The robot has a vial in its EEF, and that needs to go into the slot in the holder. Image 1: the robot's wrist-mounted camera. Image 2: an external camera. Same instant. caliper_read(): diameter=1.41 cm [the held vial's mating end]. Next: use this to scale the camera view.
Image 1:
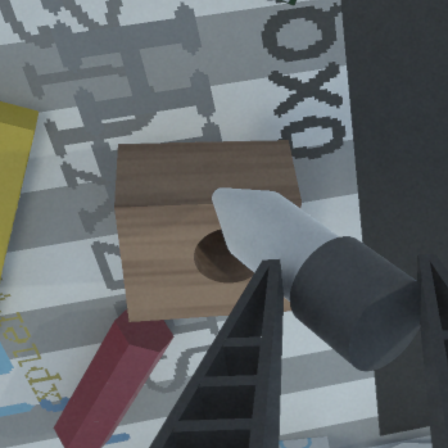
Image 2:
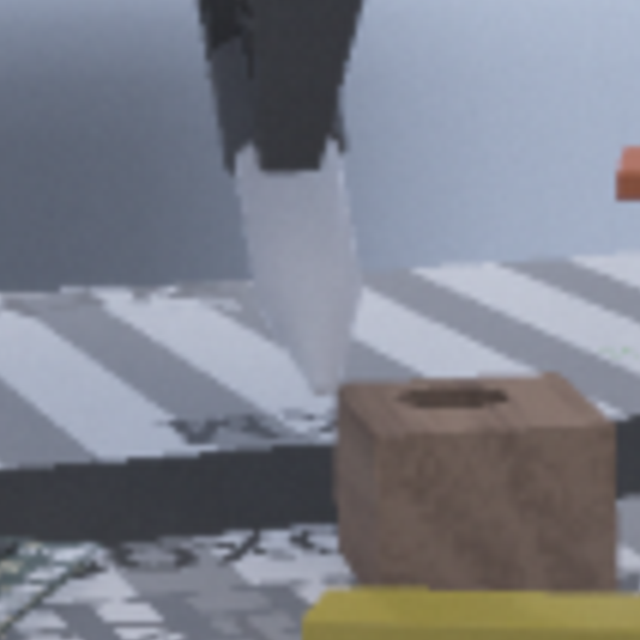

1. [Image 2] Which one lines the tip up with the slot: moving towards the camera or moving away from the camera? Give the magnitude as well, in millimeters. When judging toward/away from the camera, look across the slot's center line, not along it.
4.6 mm away
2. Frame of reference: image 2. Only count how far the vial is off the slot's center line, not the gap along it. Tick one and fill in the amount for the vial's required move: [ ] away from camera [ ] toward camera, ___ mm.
Away from camera, 4.6 mm
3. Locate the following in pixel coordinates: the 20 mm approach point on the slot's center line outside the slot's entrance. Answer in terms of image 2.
(450, 245)
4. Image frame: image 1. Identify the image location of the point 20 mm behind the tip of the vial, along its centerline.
(282, 244)
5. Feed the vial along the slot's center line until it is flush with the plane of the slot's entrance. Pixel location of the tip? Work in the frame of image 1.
(219, 189)
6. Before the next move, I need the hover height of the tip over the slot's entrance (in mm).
2.1
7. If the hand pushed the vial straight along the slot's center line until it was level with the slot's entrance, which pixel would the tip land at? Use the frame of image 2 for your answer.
(326, 407)
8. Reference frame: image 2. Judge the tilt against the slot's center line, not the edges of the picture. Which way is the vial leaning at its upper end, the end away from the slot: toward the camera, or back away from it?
Back away from it
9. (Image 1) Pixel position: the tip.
(219, 196)
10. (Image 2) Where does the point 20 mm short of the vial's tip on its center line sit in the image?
(301, 246)
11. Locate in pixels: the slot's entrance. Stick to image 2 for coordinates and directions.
(452, 397)
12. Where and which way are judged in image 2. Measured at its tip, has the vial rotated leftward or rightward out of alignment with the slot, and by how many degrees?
Rightward, 9°
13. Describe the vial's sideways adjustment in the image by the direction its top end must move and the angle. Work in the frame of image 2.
Right, 9°
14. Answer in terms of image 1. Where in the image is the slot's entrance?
(230, 256)
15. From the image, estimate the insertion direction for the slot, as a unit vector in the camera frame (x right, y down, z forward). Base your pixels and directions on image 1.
[-0.19, -0.65, 0.73]
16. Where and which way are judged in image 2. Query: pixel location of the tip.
(325, 390)
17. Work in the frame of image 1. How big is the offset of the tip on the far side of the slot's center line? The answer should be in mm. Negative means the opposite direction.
-17.2
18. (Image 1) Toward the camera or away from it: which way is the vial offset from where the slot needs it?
Toward
